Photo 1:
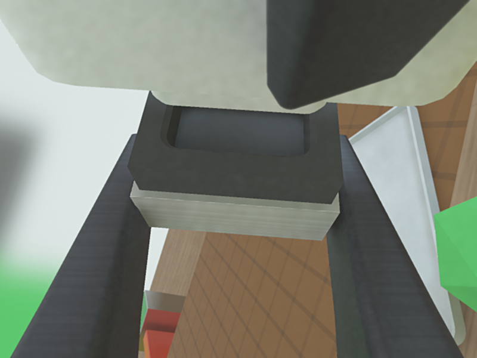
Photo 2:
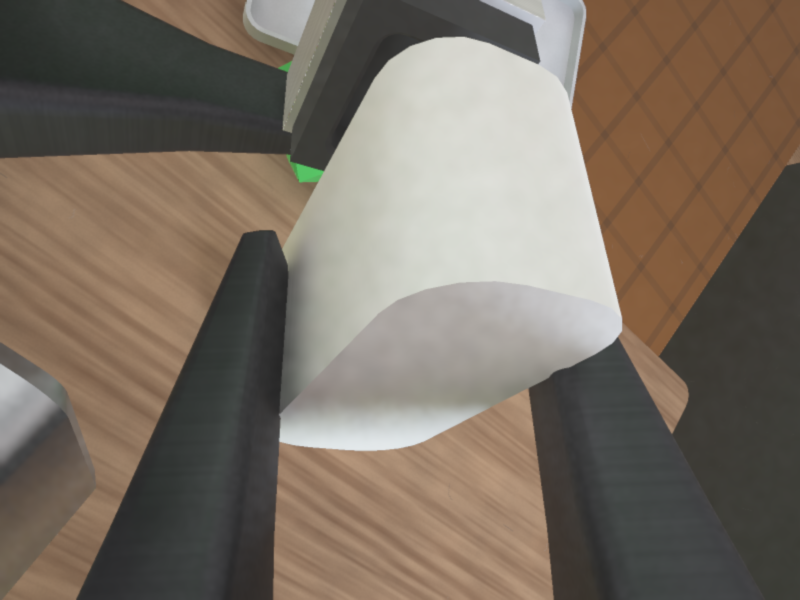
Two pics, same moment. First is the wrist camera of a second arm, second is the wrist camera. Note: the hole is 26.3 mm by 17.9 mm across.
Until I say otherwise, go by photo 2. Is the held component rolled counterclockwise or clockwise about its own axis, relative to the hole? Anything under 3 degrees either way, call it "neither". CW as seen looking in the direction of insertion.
neither
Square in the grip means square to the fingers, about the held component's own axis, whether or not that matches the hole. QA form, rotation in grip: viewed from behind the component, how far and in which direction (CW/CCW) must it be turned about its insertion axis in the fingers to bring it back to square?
27.2° CCW
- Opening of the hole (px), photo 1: (240, 110)
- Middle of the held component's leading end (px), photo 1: (241, 69)
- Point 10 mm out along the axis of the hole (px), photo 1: (241, 69)
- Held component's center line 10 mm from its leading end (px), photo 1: (242, 11)
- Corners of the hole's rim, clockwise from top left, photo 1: (179, 72), (309, 80), (311, 154), (162, 144)
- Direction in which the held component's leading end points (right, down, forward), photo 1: [-0.01, 0.50, 0.87]
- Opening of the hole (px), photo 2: (403, 116)
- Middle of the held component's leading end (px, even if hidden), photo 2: (398, 165)
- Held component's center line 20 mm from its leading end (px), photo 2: (402, 275)
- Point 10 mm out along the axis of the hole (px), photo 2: (405, 162)
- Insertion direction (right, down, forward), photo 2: [-0.03, -0.88, 0.47]
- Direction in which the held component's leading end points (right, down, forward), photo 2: [-0.03, -0.88, 0.47]
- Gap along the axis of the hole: 11.1 mm
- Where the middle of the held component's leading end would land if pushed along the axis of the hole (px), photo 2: (396, 114)
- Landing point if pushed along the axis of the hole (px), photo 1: (240, 115)
